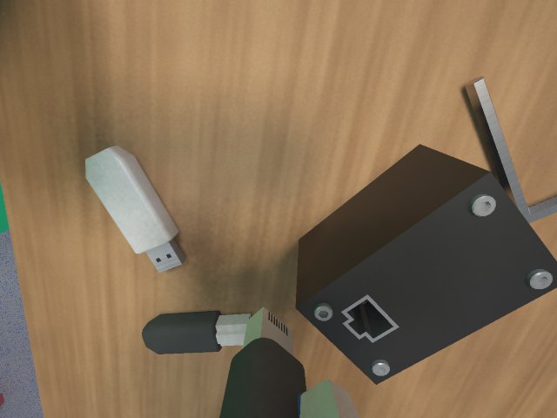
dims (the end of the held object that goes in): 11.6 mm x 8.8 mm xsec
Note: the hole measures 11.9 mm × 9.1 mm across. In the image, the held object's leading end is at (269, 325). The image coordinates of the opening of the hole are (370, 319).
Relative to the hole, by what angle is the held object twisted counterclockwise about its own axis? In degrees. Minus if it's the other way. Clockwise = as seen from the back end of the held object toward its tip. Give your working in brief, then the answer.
Across its tip, its midline runs from (255, 313) to (284, 337)
Matched to the hole, that would run from (255, 312) to (283, 337)
So it's rolled about 2° counterclockwise
Final answer: 2
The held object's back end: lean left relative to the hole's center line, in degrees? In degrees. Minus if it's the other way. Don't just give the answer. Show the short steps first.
Tip at (269, 325)
20 mm back along its center line: (266, 384)
If it were straight, that would be at (259, 389)
The difference has a component of 7.7 px right
At about 4.4 px/mm, that's 7.7 / 4.4 = 1.8 mm
Its back end leans asin(1.8 / 20) = 5° that way, so its tip points left
Final answer: -5
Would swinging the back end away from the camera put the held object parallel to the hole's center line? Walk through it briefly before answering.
If it were straight, the held object would be seen about 42° from end-on
It's seen about 38° from end-on
Its back end leans 42 - 38 = 4° towards the camera, so its tip points away from the camera
Final answer: Yes
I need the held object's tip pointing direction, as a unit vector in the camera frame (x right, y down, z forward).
[0.00, -0.28, 0.96]
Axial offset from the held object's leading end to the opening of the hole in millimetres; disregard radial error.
0.5 mm
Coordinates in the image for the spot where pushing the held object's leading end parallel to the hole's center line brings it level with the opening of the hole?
(270, 324)
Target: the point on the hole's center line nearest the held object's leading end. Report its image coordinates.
(370, 320)
